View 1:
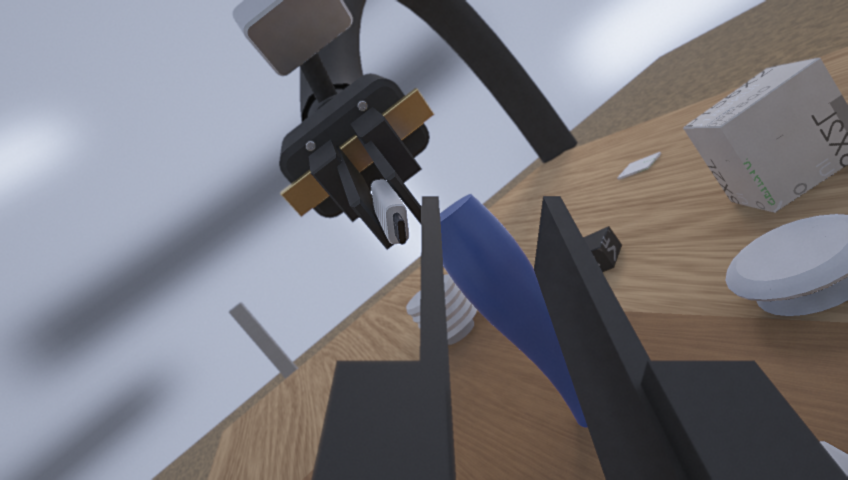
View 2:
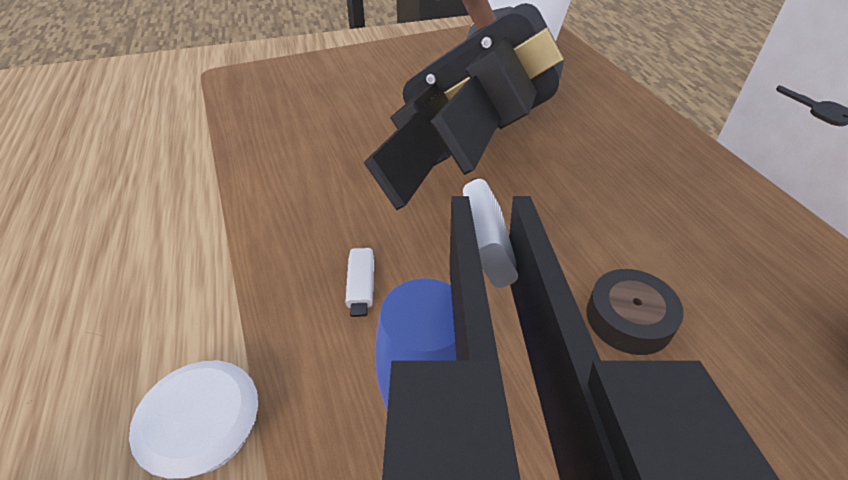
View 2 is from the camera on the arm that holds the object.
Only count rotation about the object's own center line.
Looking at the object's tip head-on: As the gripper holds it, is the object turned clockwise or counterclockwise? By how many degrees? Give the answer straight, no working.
clockwise, 30 deg

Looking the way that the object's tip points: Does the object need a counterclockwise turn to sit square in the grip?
no

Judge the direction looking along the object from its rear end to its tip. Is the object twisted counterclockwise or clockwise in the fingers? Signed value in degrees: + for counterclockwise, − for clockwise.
30
